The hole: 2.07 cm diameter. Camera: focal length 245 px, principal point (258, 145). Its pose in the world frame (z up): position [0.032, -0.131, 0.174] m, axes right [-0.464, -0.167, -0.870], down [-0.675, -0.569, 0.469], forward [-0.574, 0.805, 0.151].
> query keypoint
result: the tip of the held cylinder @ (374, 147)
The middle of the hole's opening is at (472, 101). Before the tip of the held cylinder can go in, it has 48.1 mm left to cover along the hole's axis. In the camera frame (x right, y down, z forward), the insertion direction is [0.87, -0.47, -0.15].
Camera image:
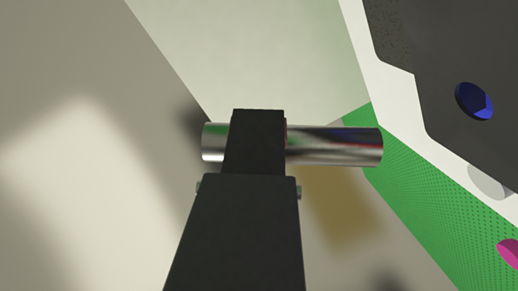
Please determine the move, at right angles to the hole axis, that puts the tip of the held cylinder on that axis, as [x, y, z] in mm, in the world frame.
[-1.0, -0.8, 0.0]

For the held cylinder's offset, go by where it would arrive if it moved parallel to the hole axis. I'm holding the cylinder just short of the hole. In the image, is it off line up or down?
up

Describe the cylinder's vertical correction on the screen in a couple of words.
Move it down

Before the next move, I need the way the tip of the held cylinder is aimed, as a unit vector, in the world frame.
[-0.46, -0.22, -0.86]

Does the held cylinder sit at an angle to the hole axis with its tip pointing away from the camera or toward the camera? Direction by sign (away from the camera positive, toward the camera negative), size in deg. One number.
12.7

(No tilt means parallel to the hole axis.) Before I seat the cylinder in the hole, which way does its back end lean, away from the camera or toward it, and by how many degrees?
Toward the camera, by 12.7 degrees.

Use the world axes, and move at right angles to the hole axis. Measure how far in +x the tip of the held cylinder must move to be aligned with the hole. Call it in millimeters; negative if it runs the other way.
-1.0

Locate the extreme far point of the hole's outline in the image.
(459, 107)

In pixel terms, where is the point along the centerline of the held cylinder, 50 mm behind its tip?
(273, 144)

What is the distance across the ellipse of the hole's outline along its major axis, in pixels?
46 px

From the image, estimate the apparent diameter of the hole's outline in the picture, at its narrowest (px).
29 px

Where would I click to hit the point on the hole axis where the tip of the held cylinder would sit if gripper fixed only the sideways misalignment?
(375, 149)

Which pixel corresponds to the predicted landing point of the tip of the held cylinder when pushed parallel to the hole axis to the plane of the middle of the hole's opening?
(470, 99)
